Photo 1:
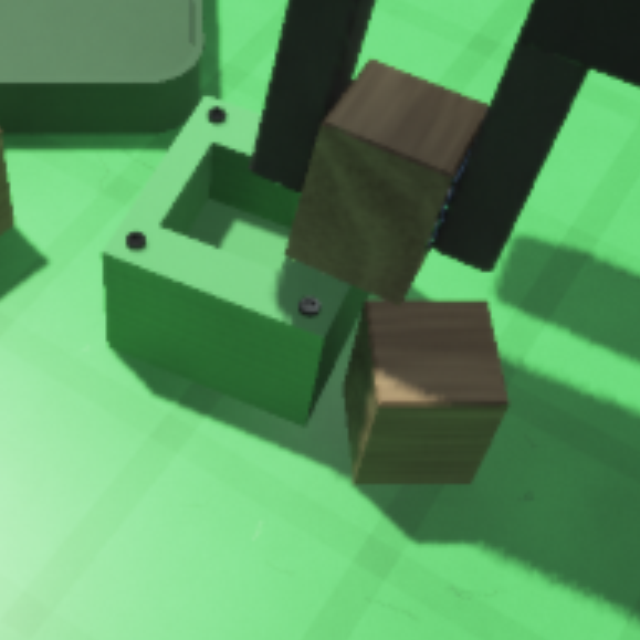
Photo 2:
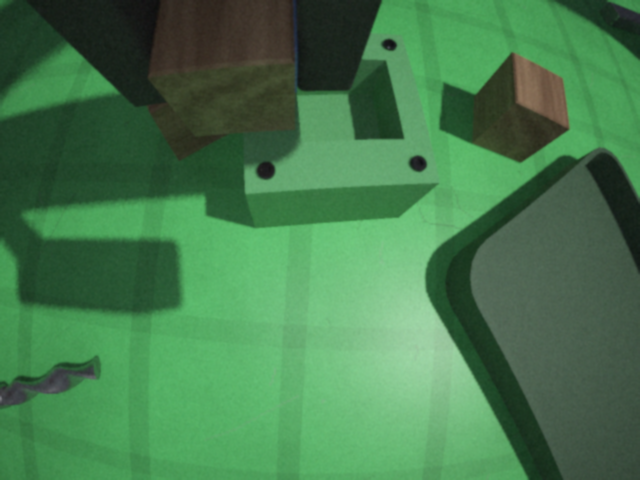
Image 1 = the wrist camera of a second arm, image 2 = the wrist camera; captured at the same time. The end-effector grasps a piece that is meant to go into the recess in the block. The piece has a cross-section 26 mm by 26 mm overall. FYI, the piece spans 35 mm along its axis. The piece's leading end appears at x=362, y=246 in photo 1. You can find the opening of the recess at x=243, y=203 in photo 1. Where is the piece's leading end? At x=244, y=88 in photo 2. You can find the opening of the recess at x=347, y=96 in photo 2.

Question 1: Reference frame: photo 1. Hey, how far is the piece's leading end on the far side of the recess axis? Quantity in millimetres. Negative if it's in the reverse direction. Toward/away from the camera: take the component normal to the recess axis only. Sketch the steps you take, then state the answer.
Photo 1: lower end at x=362, y=246, recess at x=243, y=203
Photo 2: lower end at x=244, y=88, recess at x=347, y=96
Let g be the gap along the axis, d the offset away from photo 1's camera, and s the offset to the right in photo 1
s ≈ 26.7 mm
In photo 1 it looks -6.7 mm out along the axis: 0.66 g + 0.75 d - 0.06 s = -6.7
In photo 2 it looks -5.3 mm out along the axis: 0.59 g - 0.65 d - 0.48 s = -5.3
Solving: g = 2.7 mm, d = -9.1 mm
Answer: -9.1
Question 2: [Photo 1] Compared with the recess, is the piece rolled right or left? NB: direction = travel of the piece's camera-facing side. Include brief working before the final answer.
Across its lower end, its midline runs from x=310, y=223 to x=416, y=269
Matched to the recess, that would run from x=309, y=224 to x=417, y=268
So it's rolled about 2° left
Answer: left
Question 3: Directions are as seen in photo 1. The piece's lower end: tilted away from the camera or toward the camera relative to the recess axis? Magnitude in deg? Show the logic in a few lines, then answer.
If it were straight, the piece would be seen about 40° from end-on
It's seen about 49° from end-on
Its top leans 49 - 40 = 9° away from the camera, so its lower end points toward the camera
Answer: toward, 9°
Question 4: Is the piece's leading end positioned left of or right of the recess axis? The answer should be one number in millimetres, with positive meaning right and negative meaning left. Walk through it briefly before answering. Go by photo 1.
Lower end at x=362, y=246, recess at x=243, y=203
Gap along the axis ≈ 2.7 mm
Pushed straight in, it lands at x=361, y=254
Its miss has a component of 123.7 px right
Scale that way ≈ 4.63 px/mm
Offset = 123.7 / 4.63 = 26.7 mm
Answer: 26.7
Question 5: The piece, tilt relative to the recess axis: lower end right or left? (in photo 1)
left
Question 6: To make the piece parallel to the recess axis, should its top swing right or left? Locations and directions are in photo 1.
left
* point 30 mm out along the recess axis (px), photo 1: x=253, y=103
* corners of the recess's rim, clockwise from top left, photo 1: x=212, y=141, x=326, y=181, x=278, y=271, x=158, y=226
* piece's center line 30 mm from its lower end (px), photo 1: x=402, y=133
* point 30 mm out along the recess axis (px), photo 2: x=371, y=20
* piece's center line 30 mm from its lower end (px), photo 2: x=226, y=23
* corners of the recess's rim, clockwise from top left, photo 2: x=293, y=59, x=386, y=60, x=404, y=139, x=301, y=142
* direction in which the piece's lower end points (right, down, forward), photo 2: [-0.07, 0.04, 1.00]
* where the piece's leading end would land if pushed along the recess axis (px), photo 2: x=245, y=94
